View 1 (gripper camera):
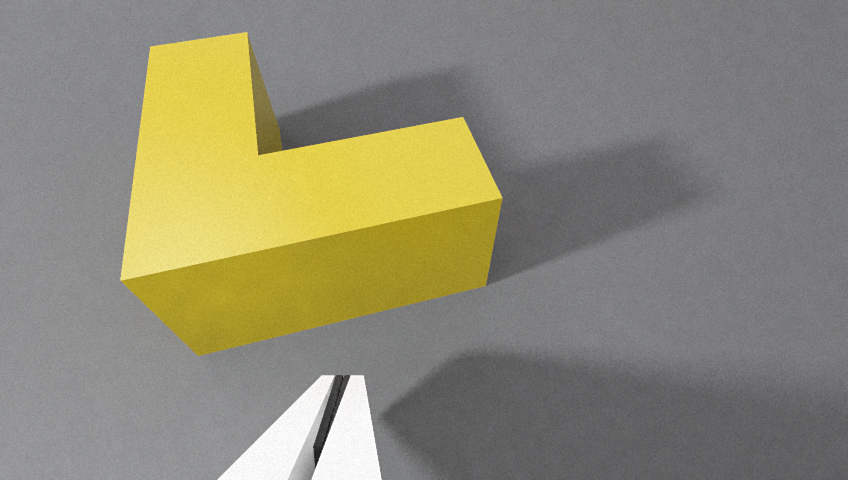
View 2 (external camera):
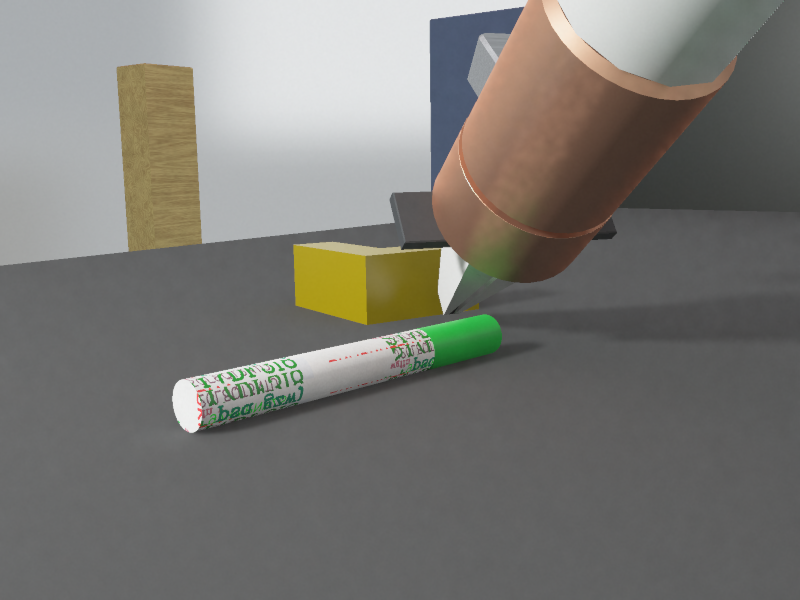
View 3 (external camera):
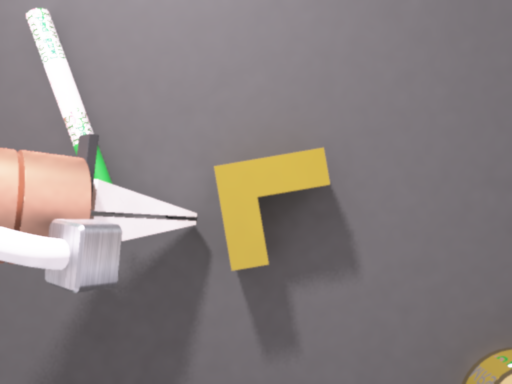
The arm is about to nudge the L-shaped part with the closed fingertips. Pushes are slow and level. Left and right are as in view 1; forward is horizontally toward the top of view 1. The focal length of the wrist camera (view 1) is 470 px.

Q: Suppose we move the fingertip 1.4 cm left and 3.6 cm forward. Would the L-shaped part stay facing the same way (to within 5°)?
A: Yes
